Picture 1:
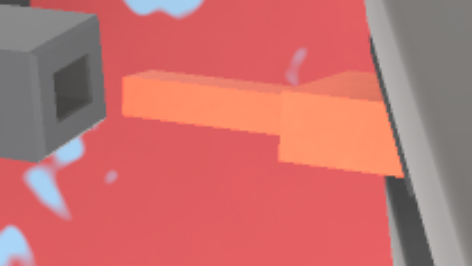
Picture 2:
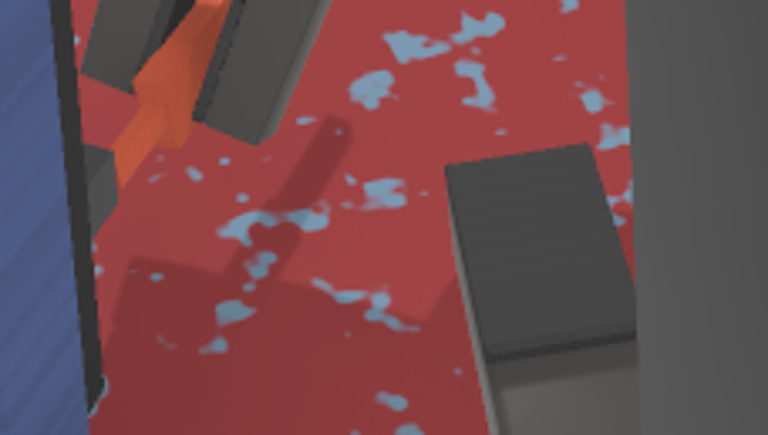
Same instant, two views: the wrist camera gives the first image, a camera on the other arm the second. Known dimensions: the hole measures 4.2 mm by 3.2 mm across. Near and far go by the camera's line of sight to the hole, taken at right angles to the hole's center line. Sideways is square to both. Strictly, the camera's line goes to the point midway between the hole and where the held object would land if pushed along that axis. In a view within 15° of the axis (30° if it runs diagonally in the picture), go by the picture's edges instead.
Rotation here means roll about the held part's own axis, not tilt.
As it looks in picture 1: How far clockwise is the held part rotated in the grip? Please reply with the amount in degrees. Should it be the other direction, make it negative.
22
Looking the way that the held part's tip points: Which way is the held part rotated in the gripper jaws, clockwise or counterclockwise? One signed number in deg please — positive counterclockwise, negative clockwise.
-22
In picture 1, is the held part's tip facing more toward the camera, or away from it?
away
